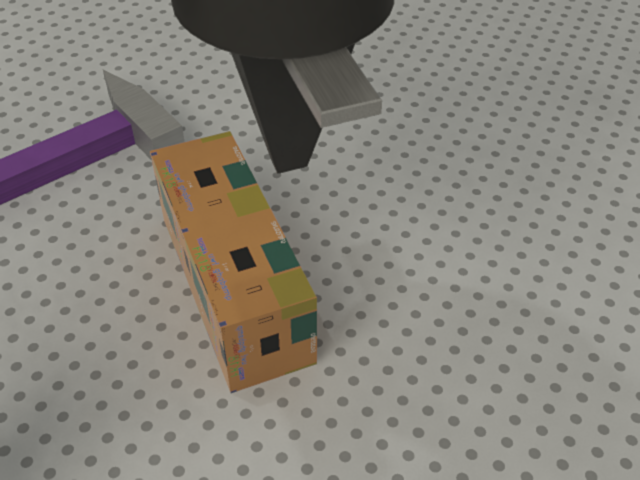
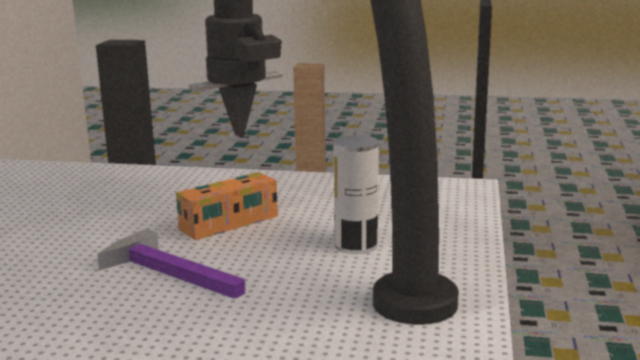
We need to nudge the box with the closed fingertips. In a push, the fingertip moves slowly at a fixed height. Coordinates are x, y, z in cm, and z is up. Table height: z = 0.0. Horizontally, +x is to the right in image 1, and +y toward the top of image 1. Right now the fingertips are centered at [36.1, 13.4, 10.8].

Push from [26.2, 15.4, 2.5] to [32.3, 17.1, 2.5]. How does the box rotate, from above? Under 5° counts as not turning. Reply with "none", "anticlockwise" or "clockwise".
clockwise
